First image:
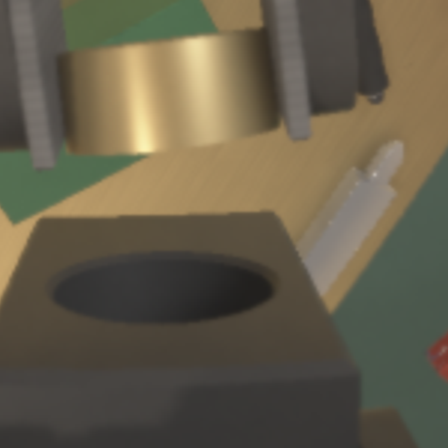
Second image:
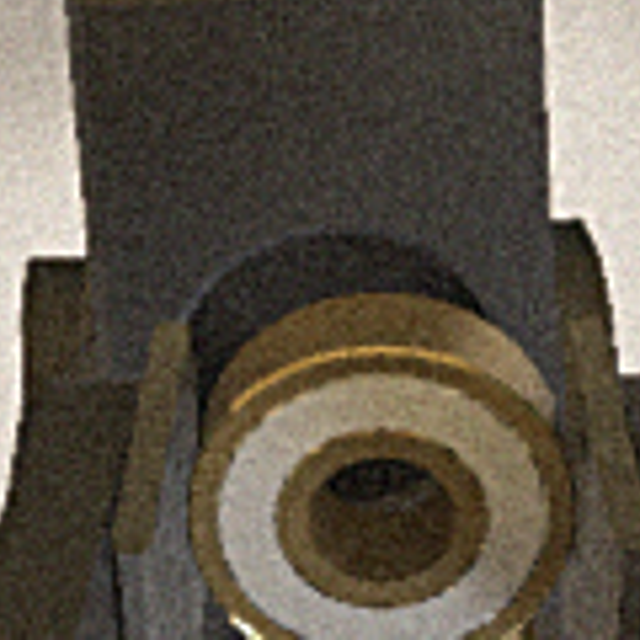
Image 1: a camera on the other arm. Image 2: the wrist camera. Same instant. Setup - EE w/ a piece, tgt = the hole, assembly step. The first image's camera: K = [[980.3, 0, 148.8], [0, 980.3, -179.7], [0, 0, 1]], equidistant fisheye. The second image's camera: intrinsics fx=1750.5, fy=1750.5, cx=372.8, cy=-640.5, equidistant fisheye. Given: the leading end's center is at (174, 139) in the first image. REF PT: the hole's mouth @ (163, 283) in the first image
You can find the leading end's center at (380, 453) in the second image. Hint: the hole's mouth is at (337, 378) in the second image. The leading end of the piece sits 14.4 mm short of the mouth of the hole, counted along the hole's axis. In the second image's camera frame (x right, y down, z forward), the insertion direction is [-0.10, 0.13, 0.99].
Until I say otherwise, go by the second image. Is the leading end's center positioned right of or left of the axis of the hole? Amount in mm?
Right, 1.6 mm

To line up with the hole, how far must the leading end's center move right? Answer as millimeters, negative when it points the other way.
-1.6

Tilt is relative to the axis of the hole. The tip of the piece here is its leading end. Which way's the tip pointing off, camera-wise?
Away from the camera.

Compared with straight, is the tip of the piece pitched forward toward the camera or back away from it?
The tip is pitched back away from the camera.

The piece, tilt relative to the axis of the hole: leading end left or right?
Right

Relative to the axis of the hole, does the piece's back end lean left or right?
Left

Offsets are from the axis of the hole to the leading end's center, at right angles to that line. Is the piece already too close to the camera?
Yes

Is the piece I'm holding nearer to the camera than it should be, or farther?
It's nearer than it should be.

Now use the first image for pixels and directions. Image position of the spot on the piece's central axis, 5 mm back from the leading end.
(168, 89)

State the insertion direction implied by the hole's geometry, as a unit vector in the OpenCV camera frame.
[0.02, 0.99, -0.15]

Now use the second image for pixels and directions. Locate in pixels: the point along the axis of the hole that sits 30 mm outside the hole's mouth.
(387, 617)

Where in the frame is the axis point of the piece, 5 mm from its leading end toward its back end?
(381, 486)

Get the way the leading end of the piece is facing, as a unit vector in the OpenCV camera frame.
[0.00, 0.22, 0.98]

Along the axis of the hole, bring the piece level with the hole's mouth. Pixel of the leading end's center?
(357, 354)

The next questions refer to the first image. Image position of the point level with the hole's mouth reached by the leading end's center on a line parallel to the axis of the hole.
(177, 278)

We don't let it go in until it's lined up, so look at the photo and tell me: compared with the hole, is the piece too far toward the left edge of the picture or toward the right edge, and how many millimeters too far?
Toward the right edge, 1.4 mm

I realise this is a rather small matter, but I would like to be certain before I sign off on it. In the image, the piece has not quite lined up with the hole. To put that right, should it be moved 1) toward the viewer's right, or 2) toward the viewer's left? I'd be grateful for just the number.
2

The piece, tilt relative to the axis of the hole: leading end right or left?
Right

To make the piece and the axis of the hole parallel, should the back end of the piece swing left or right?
Right
